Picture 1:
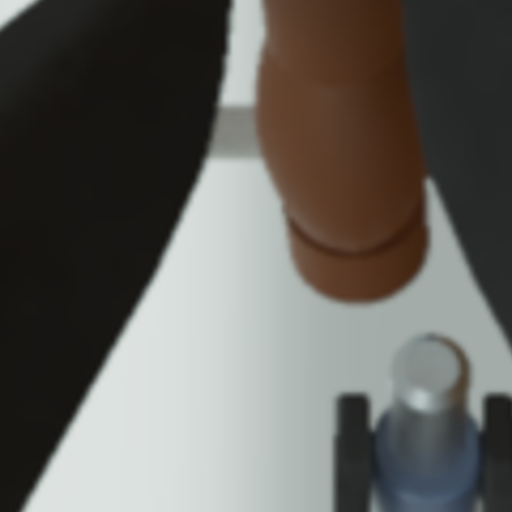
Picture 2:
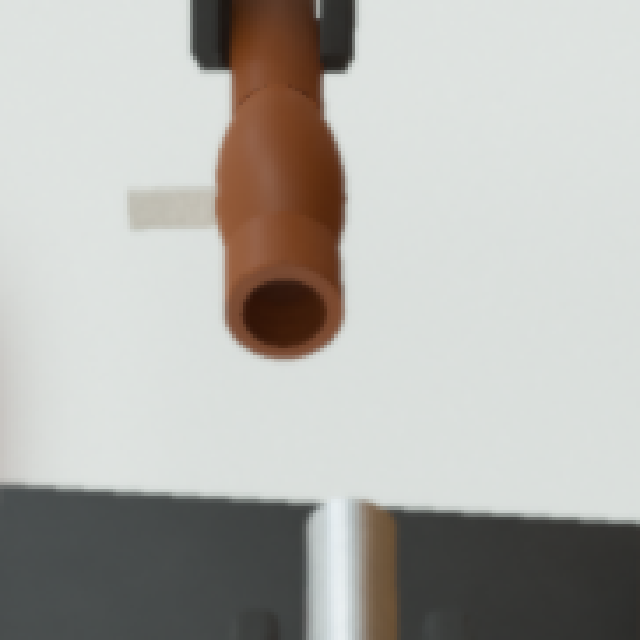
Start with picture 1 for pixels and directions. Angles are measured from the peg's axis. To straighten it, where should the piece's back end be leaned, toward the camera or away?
It should be leaned toward the camera.
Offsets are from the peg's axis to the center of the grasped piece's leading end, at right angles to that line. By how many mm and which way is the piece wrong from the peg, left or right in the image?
6.5 mm left
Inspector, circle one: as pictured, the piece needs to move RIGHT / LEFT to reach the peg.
Right
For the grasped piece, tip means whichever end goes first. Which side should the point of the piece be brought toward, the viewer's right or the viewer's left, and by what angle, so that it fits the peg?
The viewer's left, 3°
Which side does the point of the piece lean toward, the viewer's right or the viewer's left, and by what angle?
The viewer's right, 3°
